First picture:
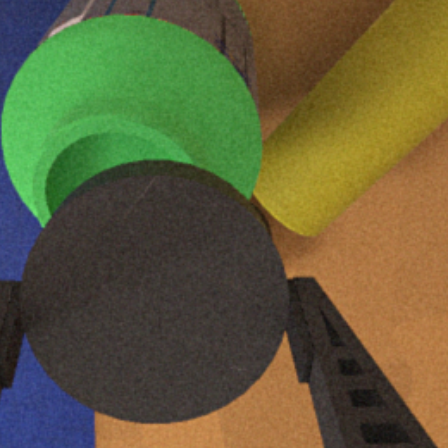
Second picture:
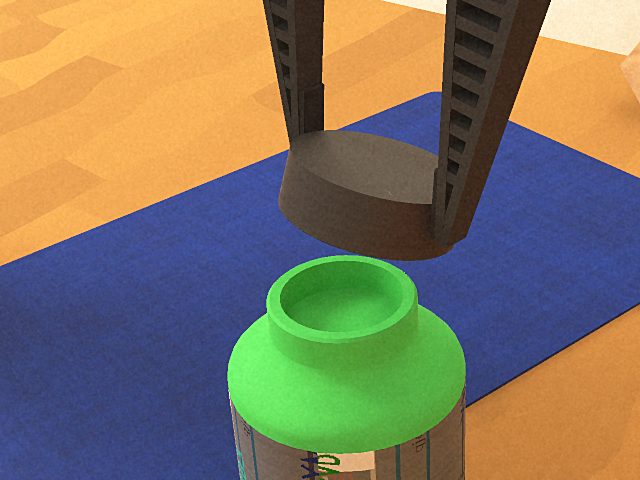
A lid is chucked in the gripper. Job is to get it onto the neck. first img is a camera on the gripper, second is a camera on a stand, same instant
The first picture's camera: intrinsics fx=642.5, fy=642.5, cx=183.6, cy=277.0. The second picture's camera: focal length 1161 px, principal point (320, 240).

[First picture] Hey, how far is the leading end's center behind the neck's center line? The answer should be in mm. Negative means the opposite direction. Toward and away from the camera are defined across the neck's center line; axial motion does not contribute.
-2.6
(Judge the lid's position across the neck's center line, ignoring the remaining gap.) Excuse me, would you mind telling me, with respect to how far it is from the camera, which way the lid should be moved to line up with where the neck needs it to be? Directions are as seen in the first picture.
Farther from the camera
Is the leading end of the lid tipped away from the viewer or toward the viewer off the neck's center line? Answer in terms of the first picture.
away
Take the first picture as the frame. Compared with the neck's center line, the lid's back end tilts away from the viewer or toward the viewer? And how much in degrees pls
toward, 18°
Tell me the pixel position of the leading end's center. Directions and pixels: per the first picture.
(157, 278)
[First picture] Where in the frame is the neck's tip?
(118, 201)
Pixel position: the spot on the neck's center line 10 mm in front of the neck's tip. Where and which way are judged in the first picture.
(112, 224)
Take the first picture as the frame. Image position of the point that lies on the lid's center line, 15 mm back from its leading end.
(155, 308)
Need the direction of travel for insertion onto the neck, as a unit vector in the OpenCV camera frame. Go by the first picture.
[0.06, -0.61, 0.79]
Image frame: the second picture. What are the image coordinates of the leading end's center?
(366, 219)
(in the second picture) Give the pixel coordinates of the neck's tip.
(341, 294)
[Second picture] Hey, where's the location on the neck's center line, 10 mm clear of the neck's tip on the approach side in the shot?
(339, 264)
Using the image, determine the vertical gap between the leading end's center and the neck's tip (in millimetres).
29.0 mm
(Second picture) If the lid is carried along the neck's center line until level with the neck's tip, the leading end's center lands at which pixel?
(370, 311)
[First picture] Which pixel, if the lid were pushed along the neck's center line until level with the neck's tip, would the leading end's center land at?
(168, 202)
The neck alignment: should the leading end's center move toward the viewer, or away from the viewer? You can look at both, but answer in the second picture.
away
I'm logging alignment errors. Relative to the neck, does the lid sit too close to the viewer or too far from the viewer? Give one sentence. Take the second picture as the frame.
It sits too close to the viewer.
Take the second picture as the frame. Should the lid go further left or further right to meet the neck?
left
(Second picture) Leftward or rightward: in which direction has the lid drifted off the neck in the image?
Rightward
